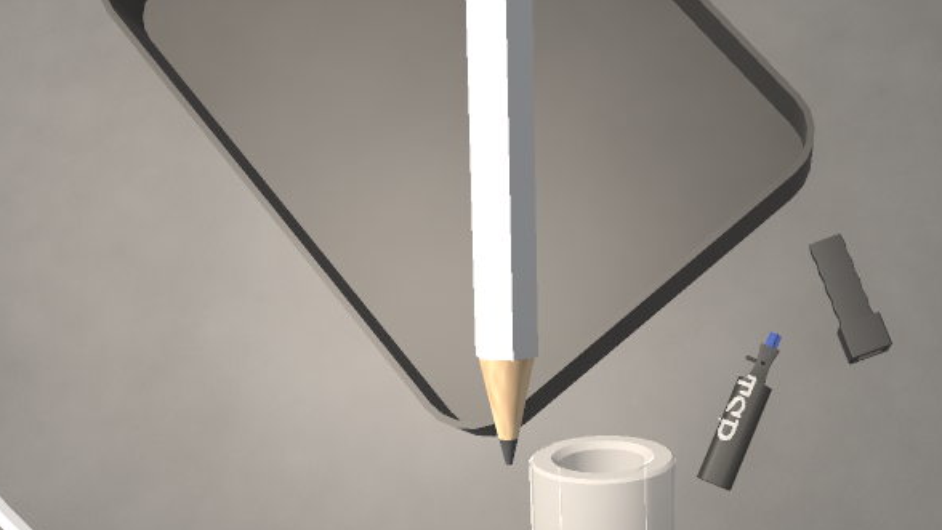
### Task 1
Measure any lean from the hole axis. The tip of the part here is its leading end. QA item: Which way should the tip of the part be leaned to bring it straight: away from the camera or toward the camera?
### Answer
The tip should be leaned 4° away from the camera.
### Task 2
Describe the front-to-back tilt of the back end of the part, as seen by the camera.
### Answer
Leaning away from the camera
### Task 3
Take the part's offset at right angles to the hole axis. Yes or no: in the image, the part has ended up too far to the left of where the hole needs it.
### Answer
Yes
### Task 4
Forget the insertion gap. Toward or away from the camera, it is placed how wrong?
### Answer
Too much toward the camera
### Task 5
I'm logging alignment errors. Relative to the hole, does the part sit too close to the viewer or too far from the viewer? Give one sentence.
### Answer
It sits too close to the viewer.
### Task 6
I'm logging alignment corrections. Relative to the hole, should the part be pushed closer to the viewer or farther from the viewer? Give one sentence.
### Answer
It should be pushed farther from the viewer.
